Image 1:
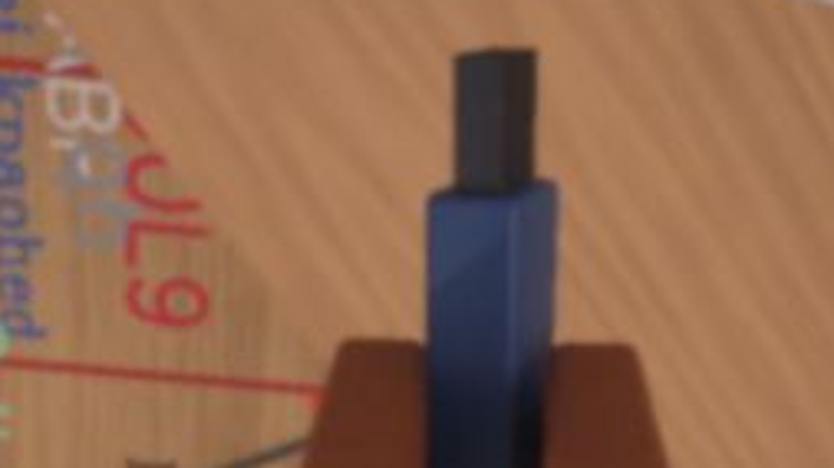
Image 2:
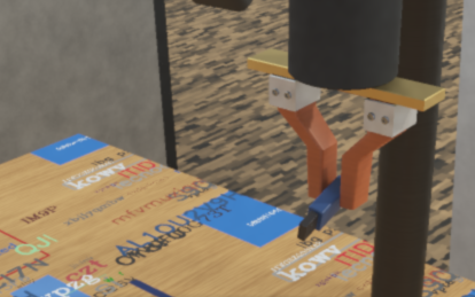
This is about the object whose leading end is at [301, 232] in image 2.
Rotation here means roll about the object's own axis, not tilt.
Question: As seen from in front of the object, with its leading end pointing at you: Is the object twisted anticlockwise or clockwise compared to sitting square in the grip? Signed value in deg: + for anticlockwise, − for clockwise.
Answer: -17
